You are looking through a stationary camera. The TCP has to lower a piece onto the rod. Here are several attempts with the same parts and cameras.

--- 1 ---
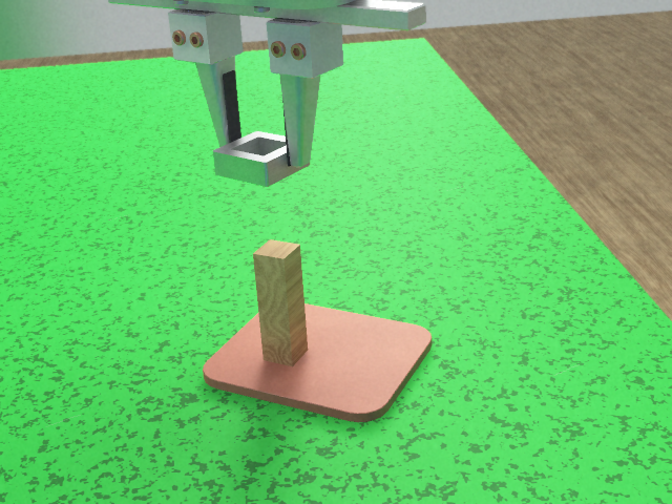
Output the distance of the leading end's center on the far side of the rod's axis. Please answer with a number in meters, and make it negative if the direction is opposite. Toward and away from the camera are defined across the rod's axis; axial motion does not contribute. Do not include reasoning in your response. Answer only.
0.0039
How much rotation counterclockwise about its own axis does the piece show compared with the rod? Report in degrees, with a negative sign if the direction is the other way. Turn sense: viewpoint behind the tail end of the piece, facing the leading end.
-10
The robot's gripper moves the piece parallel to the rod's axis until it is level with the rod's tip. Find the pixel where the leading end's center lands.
(269, 245)

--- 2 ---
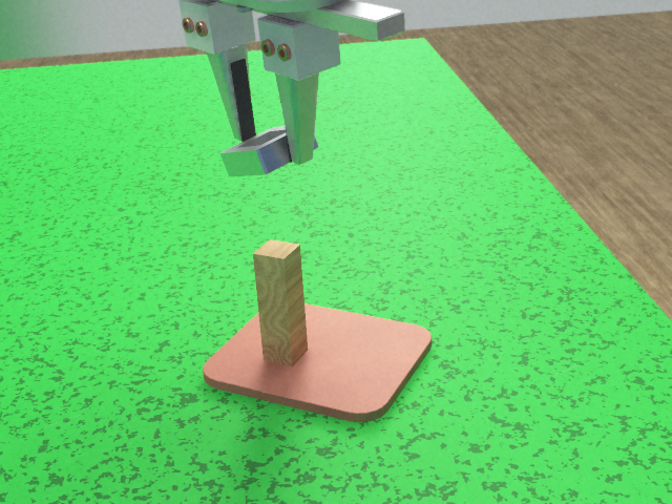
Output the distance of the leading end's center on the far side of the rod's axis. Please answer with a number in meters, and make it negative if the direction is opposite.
-0.0009
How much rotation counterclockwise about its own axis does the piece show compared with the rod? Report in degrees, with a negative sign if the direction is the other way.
-23
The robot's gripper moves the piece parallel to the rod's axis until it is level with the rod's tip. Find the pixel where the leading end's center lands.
(281, 249)

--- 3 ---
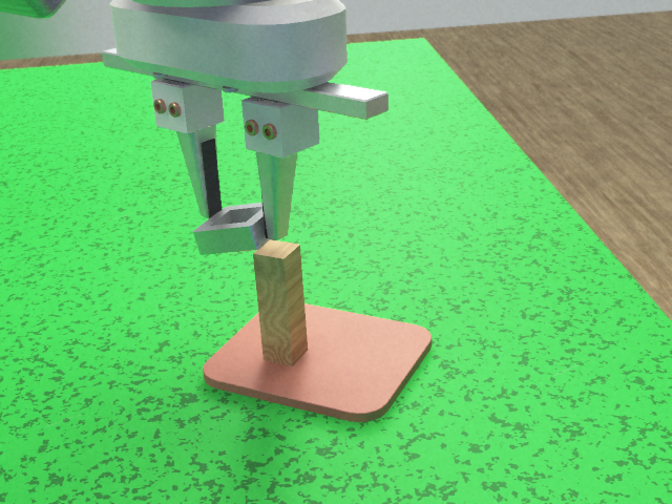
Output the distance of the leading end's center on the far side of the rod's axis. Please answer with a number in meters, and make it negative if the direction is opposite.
-0.0039
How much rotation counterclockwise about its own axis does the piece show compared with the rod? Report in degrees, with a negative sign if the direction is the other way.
3
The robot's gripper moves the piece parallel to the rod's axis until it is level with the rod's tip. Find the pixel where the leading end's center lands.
(246, 256)
